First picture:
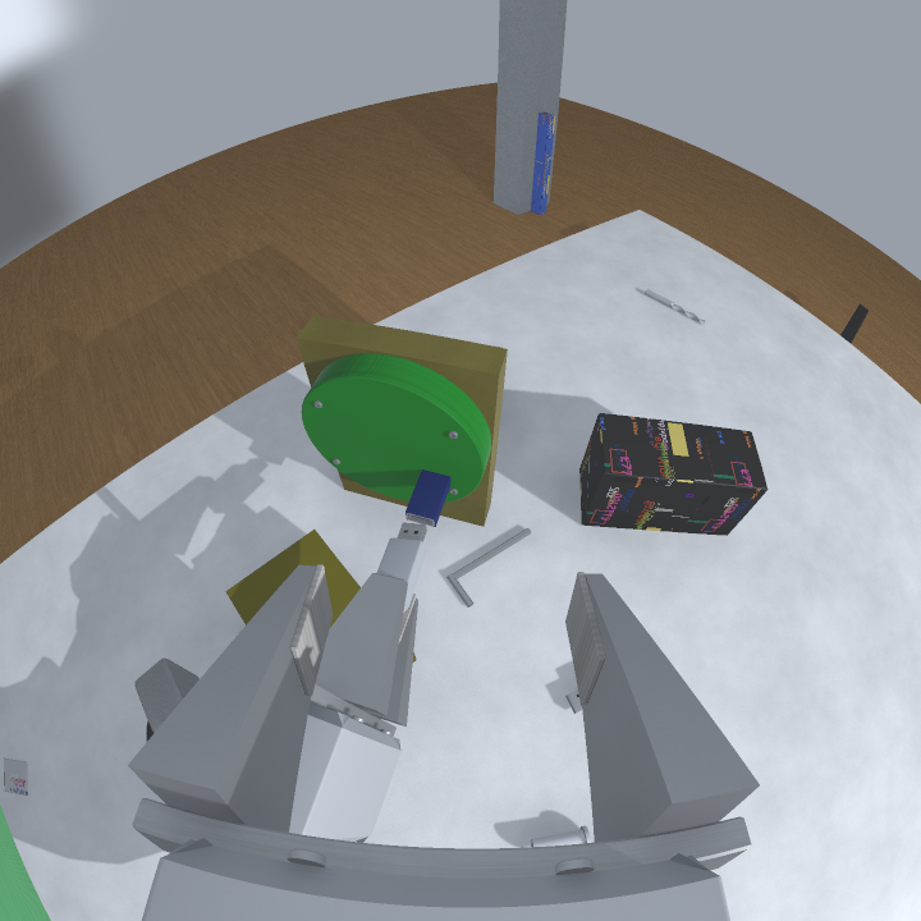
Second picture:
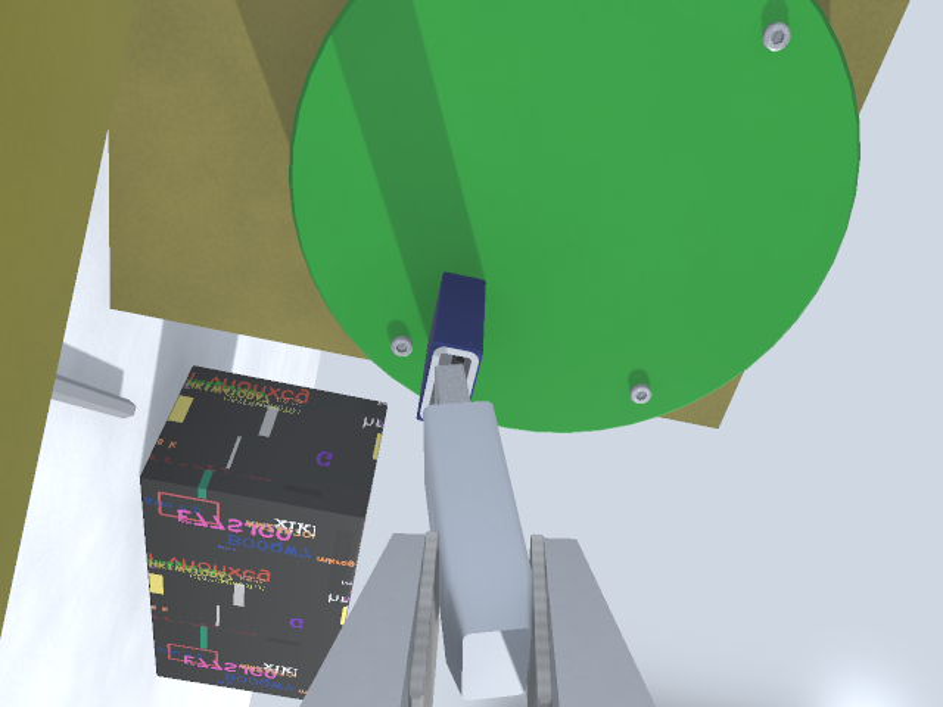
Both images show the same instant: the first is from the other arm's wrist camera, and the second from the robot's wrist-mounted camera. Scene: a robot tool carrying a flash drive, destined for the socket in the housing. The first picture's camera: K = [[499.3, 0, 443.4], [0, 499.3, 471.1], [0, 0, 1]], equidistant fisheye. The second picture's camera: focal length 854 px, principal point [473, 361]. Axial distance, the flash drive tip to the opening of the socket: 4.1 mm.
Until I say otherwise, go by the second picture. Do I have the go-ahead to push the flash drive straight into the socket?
No. Swing the flash drive's back end 10 degrees left and 5 degrees towards the camera, pivoting on its tip. Turn it 11 degrees clockwise, as seen from its back end. Shift the flash drive 1 mm away from the camera. Then slide it straight in.
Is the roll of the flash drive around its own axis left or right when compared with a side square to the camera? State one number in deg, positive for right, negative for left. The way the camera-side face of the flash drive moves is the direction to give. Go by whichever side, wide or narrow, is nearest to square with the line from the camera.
8
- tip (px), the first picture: [414, 526]
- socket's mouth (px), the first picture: [420, 519]
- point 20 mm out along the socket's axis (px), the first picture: [407, 554]
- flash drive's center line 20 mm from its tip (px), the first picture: [403, 558]
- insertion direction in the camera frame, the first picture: [0.30, -0.79, 0.54]
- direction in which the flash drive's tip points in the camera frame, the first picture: [0.23, -0.69, 0.69]
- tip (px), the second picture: [448, 393]
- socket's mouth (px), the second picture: [448, 387]
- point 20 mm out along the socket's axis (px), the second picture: [441, 462]
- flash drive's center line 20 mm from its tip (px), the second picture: [464, 482]
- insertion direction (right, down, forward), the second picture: [0.03, -0.51, 0.86]
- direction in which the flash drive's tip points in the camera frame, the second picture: [-0.13, -0.60, 0.79]
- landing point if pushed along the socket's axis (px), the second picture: [450, 380]
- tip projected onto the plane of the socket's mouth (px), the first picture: [417, 519]
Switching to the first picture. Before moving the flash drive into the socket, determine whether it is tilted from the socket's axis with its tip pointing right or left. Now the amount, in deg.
1 degree left
